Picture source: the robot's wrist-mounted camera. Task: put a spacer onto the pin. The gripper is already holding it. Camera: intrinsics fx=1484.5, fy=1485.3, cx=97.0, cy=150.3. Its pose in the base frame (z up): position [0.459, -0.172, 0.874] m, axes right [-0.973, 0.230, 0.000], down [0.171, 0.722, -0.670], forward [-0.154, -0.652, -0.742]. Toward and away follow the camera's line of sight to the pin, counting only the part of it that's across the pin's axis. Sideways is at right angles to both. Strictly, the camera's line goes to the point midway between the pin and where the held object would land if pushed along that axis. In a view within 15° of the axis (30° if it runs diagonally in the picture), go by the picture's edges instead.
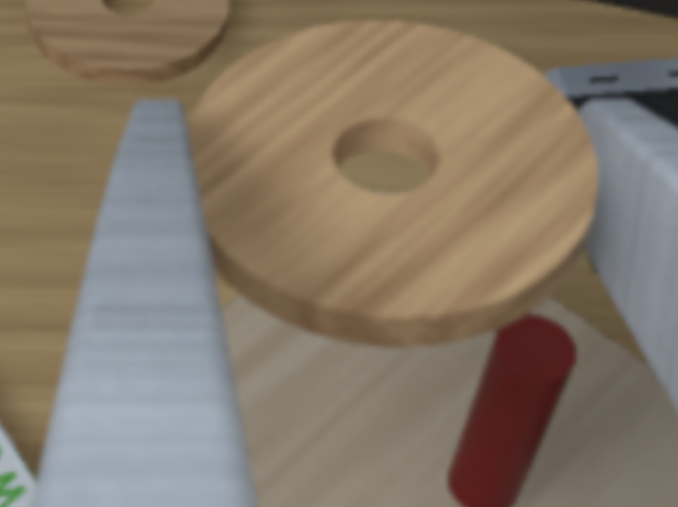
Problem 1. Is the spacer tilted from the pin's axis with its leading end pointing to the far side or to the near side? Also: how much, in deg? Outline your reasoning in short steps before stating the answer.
Leading end at (382, 187)
10 mm back along its center line: (390, 108)
If it were straight, that would be at (399, 111)
The difference has a component of 0.4 px to the far side
At about 8.39 px/mm, that's 0.4 / 8.39 = 0.0 mm
Its upper end leans asin(0.0 / 10) = 0° that way
=> 0°

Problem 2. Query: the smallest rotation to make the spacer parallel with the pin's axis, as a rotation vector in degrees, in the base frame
[-3, -4, 0]

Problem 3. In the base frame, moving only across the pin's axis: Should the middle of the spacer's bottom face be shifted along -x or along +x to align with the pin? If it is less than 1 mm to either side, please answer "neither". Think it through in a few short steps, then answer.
Move right ≈ 18.3 mm, along [-0.81, 0.58, 0.00]
Move to the far side ≈ 12.4 mm, along [-0.58, -0.81, 0.00]
x: 18.3 × -0.81 + 12.4 × -0.58 = -22.0 mm
=> -x

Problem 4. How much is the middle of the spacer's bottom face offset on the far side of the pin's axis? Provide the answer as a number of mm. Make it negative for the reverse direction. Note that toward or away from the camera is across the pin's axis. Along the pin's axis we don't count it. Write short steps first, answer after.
Leading end at (382, 187), pin at (535, 346)
Gap along the axis ≈ 31.7 mm
Pushed straight on, it lands at (340, 382)
Its miss has a component of 94.1 px to the near side
Scale that way ≈ 7.57 px/mm
Offset = 94.1 / 7.57 = 12.4 mm
=> -12.4

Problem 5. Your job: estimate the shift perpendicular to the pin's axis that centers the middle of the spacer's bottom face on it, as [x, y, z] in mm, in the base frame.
[-22.1, 0.5, 0.0]
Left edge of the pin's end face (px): (495, 334)
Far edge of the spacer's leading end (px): (430, 59)
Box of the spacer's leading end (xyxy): [184, 53, 589, 348]
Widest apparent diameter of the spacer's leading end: 406 px
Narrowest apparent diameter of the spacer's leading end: 294 px
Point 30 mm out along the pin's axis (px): (606, 162)
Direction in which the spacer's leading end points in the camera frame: [0.07, 0.69, 0.72]
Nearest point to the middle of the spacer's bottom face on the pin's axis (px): (610, 150)
